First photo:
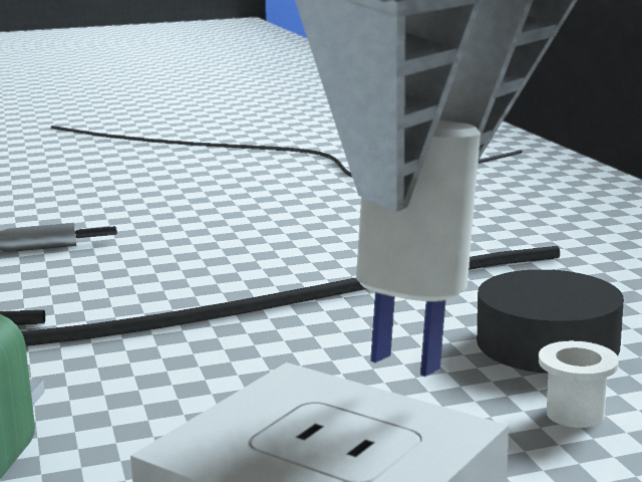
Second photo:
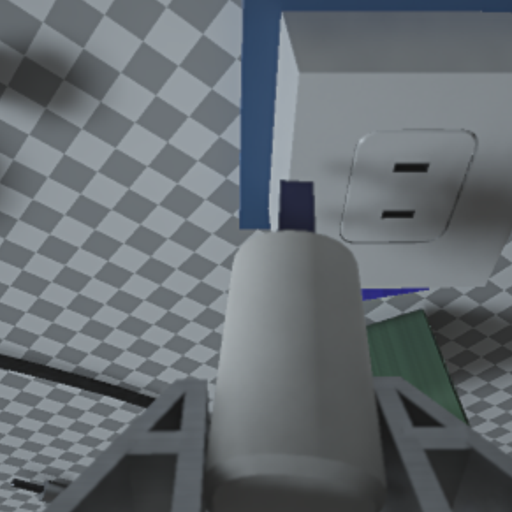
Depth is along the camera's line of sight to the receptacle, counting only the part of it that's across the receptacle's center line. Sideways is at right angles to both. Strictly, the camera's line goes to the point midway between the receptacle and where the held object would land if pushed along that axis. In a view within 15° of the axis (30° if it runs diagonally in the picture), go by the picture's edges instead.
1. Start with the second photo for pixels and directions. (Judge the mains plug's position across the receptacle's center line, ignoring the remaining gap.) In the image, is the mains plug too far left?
Yes

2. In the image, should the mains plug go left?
No

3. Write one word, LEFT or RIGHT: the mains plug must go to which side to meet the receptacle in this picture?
RIGHT

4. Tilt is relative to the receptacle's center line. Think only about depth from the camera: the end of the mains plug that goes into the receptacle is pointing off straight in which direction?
Away from the camera

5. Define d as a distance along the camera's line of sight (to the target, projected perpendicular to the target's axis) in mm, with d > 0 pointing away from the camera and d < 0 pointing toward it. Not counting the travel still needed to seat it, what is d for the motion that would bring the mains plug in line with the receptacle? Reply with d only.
11.1

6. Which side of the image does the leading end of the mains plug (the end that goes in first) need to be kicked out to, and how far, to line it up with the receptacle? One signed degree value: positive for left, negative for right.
6.3°

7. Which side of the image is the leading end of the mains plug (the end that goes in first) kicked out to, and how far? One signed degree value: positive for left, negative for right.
-6.3°
